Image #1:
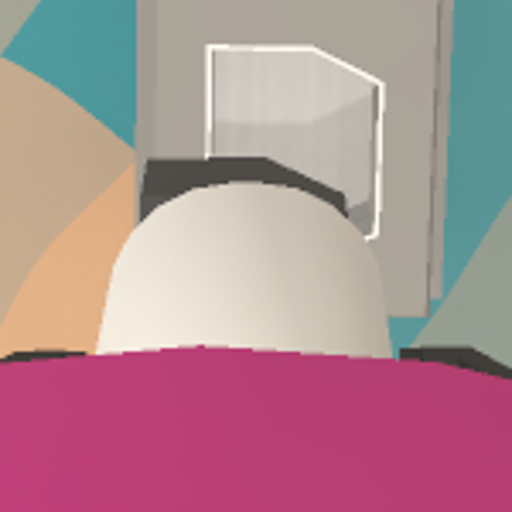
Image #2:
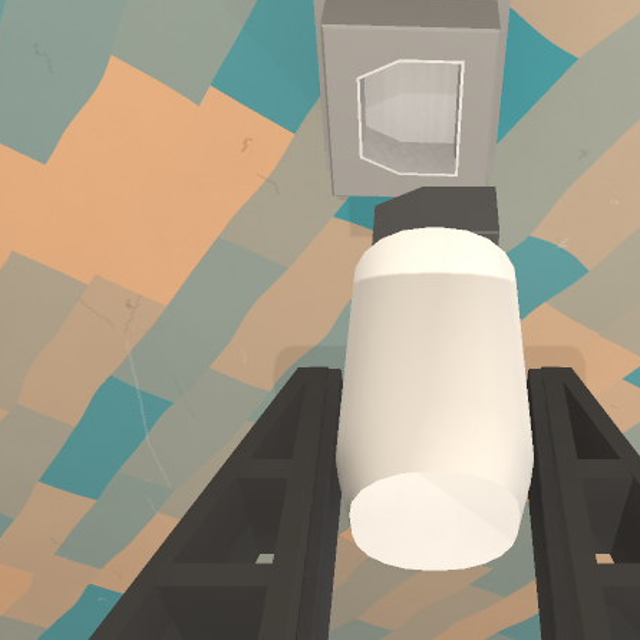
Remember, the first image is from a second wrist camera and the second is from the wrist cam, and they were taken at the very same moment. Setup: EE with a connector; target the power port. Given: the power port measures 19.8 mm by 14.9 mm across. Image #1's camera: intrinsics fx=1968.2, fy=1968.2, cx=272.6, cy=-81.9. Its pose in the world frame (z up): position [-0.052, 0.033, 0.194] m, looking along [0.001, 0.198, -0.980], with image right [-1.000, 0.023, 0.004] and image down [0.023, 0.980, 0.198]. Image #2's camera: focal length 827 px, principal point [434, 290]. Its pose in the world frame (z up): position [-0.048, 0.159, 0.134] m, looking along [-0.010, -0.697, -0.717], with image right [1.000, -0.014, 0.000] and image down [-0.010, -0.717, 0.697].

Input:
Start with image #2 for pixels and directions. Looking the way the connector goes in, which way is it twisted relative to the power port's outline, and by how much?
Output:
Counterclockwise, 1.8°

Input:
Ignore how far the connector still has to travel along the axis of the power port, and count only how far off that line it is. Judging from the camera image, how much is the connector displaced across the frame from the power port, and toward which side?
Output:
3.9 mm toward the right

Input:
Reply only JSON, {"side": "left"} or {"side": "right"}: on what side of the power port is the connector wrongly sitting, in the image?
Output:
{"side": "right"}

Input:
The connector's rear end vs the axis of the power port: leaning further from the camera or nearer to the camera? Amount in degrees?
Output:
0.0°
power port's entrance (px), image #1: [293, 157]
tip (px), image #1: [247, 280]
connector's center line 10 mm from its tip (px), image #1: [246, 334]
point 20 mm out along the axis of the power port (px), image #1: [297, 237]
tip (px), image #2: [434, 246]
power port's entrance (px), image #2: [409, 120]
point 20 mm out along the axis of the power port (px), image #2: [406, 200]
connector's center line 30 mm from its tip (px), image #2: [434, 438]
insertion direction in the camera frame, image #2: [0.00, -0.70, 0.72]
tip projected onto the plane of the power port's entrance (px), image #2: [434, 121]
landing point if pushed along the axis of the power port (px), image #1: [250, 157]

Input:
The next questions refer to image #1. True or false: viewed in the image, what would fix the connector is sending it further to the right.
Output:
True

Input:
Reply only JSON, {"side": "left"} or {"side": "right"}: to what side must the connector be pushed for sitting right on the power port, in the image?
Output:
{"side": "right"}
